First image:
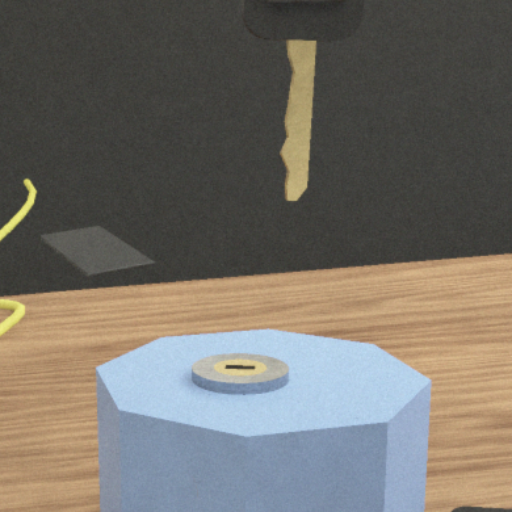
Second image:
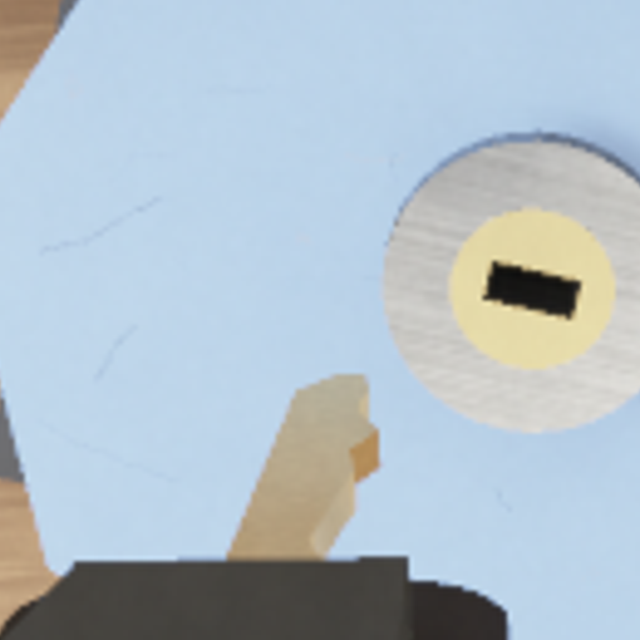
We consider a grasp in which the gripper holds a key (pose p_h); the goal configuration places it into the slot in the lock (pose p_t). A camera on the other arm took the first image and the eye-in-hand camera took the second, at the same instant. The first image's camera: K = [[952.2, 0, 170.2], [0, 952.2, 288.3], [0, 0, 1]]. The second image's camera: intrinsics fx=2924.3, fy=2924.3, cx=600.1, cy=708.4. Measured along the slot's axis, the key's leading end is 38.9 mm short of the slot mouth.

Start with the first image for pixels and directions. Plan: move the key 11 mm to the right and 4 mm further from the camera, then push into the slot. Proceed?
Not yet. That move goes the wrong way. Tilt the key's back end 2° to the left, pivoting on its tip. Roll it 14° clockwise, as seen from its back end. Shift the key 11 mm to the left and 4 mm further from the camera. Then push it straight in.
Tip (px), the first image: [290, 200]
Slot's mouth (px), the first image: [240, 367]
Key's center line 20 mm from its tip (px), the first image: [296, 104]
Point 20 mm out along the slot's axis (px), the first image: [240, 281]
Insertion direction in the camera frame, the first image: [0.01, 0.97, 0.23]
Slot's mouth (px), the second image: [532, 290]
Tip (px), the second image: [353, 392]
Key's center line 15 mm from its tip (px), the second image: [321, 481]
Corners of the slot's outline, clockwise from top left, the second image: [491, 259], [582, 280], [573, 320], [482, 299]
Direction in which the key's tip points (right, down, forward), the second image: [0.04, -0.43, 0.90]
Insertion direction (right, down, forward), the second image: [0.00, -0.43, 0.90]
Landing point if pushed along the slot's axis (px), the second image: [395, 215]
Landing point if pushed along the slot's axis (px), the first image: [287, 373]
